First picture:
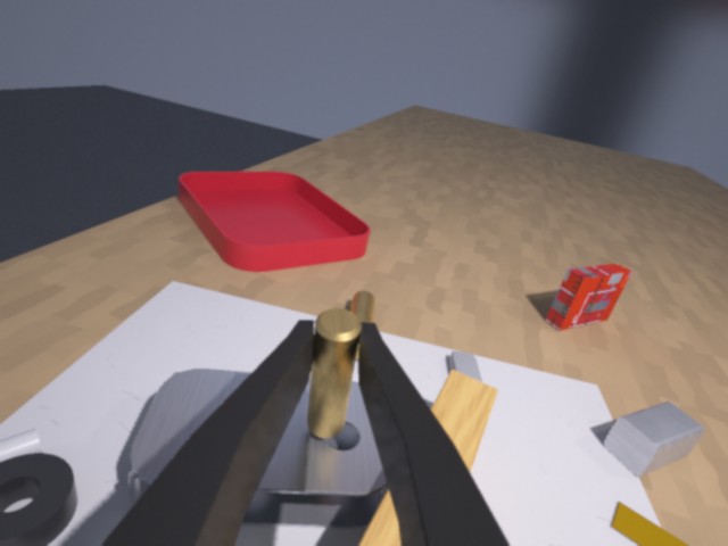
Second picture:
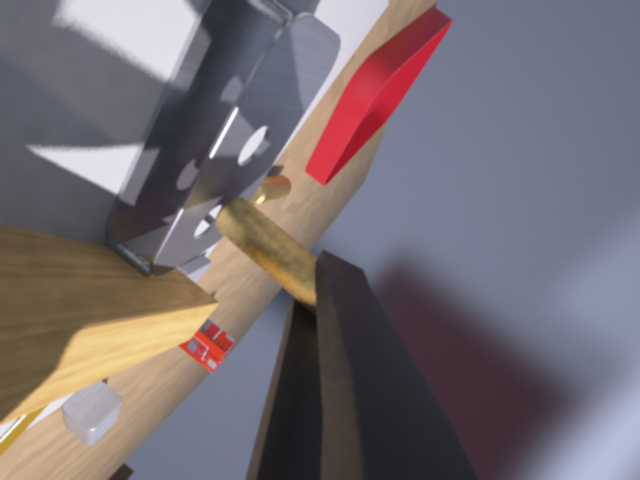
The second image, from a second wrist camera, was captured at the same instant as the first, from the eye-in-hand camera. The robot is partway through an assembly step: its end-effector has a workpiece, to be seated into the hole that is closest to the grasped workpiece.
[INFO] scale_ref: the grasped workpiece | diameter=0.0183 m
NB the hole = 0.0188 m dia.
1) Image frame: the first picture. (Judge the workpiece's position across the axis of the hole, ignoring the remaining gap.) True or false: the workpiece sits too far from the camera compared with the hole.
True

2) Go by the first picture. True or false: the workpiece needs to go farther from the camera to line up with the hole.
False

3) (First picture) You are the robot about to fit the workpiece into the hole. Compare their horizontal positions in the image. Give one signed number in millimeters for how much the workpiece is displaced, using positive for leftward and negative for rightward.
+8 mm

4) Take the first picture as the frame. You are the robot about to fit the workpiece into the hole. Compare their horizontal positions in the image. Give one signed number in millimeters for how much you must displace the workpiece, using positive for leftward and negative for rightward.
-8 mm

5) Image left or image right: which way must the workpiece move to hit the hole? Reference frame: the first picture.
Image right

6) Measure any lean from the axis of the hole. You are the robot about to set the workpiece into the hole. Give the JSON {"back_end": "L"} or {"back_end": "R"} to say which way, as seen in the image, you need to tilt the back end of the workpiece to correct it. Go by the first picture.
{"back_end": "R"}

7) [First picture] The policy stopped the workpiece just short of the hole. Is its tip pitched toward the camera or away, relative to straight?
Its tip is pitched away from the camera.

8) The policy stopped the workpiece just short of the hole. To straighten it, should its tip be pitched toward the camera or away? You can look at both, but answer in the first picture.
Its tip should be pitched toward the camera.

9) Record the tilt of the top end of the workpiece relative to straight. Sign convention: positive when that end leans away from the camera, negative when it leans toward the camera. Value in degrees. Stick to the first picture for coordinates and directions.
-10°
